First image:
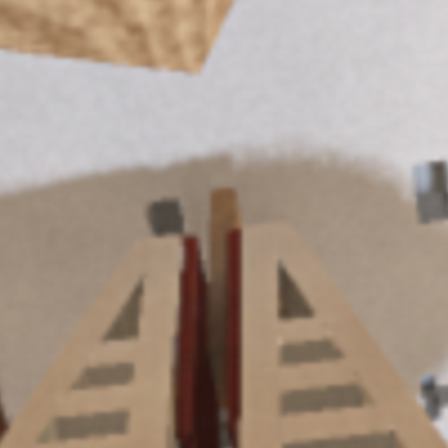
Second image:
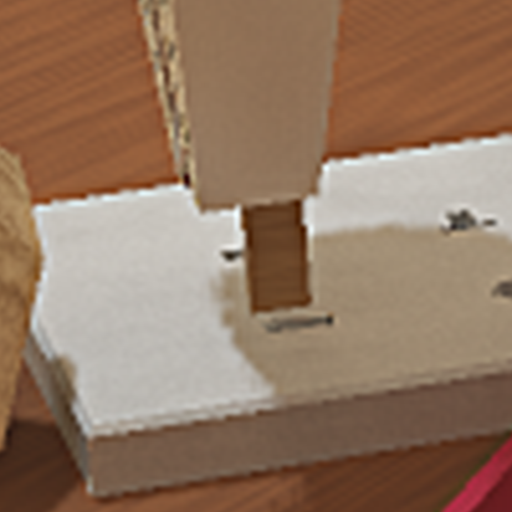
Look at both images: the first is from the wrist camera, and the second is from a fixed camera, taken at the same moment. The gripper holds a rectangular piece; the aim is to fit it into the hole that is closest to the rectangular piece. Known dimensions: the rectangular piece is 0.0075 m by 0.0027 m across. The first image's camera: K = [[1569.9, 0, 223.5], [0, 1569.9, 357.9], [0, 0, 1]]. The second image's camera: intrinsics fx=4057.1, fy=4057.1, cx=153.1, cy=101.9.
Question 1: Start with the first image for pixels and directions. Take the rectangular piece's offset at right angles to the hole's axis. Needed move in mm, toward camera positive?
-2 mm

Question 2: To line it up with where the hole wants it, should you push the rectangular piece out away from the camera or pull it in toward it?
Push out

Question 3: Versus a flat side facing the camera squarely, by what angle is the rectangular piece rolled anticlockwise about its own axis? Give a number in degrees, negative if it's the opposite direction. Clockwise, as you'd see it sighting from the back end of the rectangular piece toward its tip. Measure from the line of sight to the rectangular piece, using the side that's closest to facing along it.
8

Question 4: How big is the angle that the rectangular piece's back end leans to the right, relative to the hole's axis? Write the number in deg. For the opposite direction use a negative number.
-2
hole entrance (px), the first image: (170, 235)
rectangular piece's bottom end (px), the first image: (228, 218)
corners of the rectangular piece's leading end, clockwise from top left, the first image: (209, 190), (235, 186), (245, 245), (221, 248)
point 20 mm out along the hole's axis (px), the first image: (173, 355)
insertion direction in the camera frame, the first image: [-0.04, -0.63, 0.77]
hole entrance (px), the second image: (299, 322)
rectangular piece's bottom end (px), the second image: (279, 305)
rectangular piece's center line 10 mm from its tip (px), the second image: (274, 230)
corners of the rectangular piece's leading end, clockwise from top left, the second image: (247, 306), (307, 297), (311, 305), (252, 314)
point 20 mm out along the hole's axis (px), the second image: (286, 168)
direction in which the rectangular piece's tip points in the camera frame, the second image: [0.08, 0.94, 0.33]
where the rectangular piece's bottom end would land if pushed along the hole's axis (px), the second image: (280, 307)
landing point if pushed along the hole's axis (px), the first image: (228, 217)
